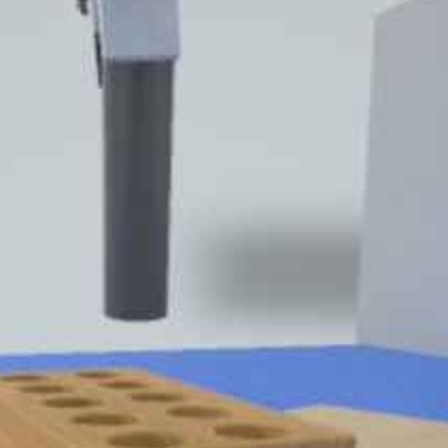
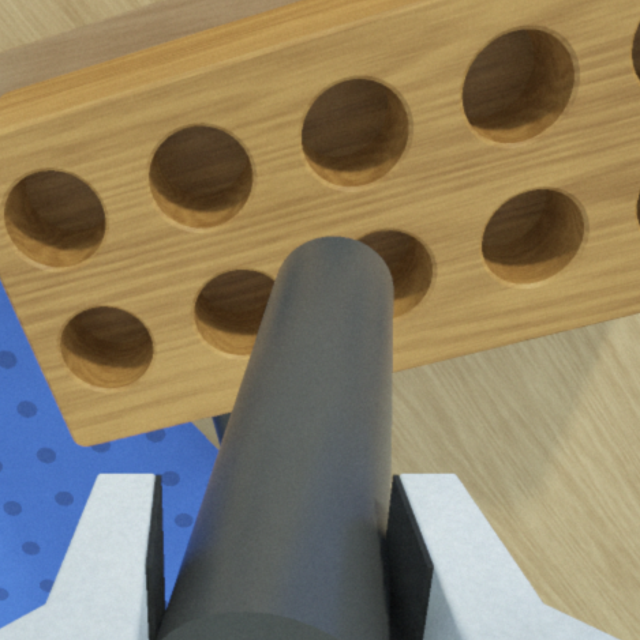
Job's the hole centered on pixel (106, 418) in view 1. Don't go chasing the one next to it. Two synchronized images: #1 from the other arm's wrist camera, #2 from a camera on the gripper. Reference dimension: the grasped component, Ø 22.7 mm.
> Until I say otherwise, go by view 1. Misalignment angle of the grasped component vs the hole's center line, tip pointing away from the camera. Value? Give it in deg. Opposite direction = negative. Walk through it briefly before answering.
If it were straight, the grasped component would be seen about 87° from end-on
It's seen about 76° from end-on
Its rear end leans 87 - 76 = 11° closer to the camera, so its tip points farther from the camera
Final answer: +11
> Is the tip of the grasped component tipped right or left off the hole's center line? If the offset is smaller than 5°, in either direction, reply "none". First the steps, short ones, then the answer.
Tip at [135, 313]
50 mm back along its center line: [137, 164]
If it were straight, that would be at [136, 165]
The difference has a component of 0.9 px right
At about 3.02 px/mm, that's 0.9 / 3.02 = 0.3 mm
Its rear end leans asin(0.3 / 50) = 0° that way
Final answer: none
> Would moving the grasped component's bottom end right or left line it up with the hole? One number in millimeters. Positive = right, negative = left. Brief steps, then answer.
Tip at [135, 313], hole at [106, 418]
Gap along the axis ≈ 32.4 mm
Pushed straight in, it lands at [135, 404]
Its miss has a component of 28.8 px right
Scale that way ≈ 2.93 px/mm
Offset = 28.8 / 2.93 = 9.8 mm
Final answer: -9.8
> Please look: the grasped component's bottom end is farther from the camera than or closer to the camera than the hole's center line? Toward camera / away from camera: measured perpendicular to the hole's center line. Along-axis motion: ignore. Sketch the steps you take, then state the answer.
View 1: tip at [135, 313], hole at [106, 418]
View 2: tip at [333, 292], hole at [200, 179]
Let g be the gap along the axis, d the offset away from view 1's camera, and s the offset to the right in view 1
s ≈ 9.8 mm
In view 1 it looks 36.8 mm out along the axis: 0.98 g + 0.19 d = 36.8
In view 2 it looks 26.2 mm across the axis (right is positive): 1.0 d - 0.04 s = 26.2
Solving: g = 32.4 mm, d = 26.6 mm
Final answer: farther
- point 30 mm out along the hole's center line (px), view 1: [106, 325]
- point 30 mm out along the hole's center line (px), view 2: [199, 227]
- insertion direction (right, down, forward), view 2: [0.00, -0.50, 0.86]
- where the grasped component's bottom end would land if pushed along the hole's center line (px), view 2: [314, 232]
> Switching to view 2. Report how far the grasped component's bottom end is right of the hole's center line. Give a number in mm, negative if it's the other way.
+23.3
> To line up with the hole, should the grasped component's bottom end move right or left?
left
